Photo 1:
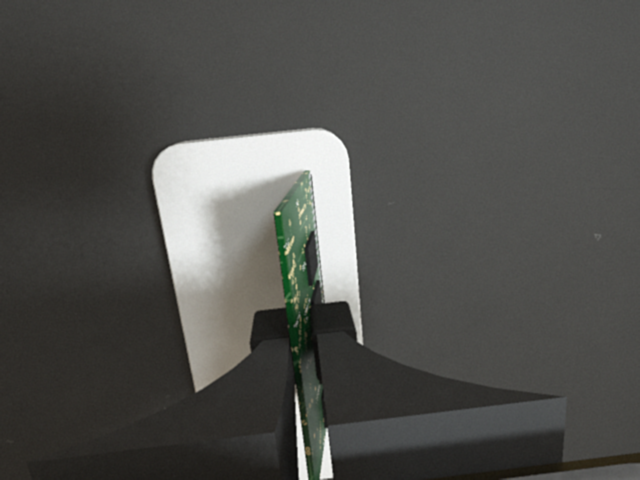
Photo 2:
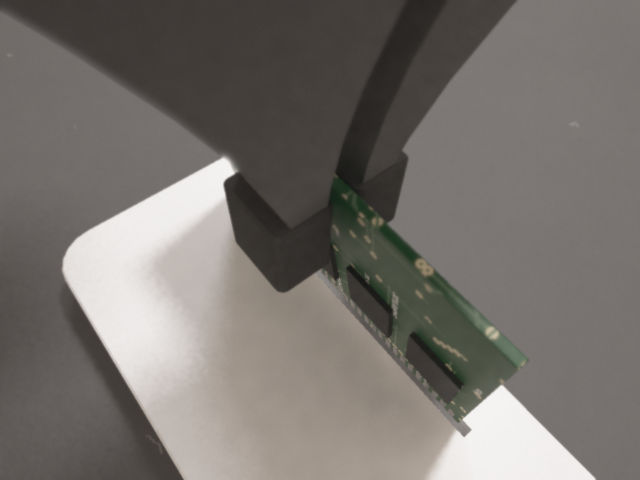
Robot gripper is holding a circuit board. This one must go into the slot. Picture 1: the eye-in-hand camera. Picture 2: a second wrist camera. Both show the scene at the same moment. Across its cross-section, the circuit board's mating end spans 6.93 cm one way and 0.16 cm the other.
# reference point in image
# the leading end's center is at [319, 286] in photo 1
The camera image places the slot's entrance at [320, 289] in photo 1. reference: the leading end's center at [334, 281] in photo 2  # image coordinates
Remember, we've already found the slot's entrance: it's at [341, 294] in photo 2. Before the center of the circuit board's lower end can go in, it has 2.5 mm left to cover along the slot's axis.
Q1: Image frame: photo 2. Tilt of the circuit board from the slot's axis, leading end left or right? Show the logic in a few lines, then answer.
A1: Leading end at [334, 281]
10 mm back along its center line: [330, 261]
If it were straight, that would be at [337, 256]
The difference has a component of 6.0 px left
At about 5.39 px/mm, that's 6.0 / 5.39 = 1.1 mm
Its back end leans asin(1.1 / 10) = 6° that way, so its leading end points right
Answer: Right
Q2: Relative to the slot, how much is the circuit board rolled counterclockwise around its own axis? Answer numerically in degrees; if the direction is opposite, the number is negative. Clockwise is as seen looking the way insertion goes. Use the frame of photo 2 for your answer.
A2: 0
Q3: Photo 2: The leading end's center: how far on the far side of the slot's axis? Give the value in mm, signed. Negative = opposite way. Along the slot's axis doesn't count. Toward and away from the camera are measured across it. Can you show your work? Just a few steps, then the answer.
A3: Photo 2: leading end at [334, 281], slot at [341, 294]
Photo 1: leading end at [319, 286], slot at [320, 289]
Let g be the gap along the axis, d the offset away from photo 2's camera, and s the offset to the right in photo 2
s ≈ -1.5 mm
In photo 2 it looks 2.3 mm out along the axis: 0.46 g + 0.89 d + 0.01 s = 2.3
In photo 1 it looks -0.9 mm out along the axis: 0.4 g - 0.62 d + 0.68 s = -0.9
Solving: g = 2.4 mm, d = 1.4 mm
Answer: 1.4
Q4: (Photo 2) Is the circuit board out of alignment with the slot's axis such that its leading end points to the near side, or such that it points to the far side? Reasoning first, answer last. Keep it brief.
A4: Leading end at [334, 281]
10 mm back along its center line: [330, 261]
If it were straight, that would be at [337, 256]
The difference has a component of 5.8 px to the near side
At about 4.62 px/mm, that's 5.8 / 4.62 = 1.3 mm
Its back end leans asin(1.3 / 10) = 7° that way, so its leading end points to the far side
Answer: Far side
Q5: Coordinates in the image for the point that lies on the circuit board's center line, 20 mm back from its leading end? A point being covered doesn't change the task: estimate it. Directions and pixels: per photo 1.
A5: [311, 318]
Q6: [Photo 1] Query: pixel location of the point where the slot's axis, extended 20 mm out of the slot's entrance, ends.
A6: [324, 319]
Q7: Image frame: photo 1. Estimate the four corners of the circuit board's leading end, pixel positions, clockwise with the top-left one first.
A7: [305, 175], [310, 174], [332, 382], [327, 382]
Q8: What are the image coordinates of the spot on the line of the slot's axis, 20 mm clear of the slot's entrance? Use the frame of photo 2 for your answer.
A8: [347, 241]
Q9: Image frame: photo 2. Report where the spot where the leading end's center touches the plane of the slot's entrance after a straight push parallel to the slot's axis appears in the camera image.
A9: [334, 287]
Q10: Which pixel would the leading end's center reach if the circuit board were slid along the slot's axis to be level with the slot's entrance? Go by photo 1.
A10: [319, 283]
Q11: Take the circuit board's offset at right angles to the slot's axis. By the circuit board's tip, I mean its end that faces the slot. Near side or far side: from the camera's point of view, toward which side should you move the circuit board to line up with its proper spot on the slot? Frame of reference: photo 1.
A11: Far side
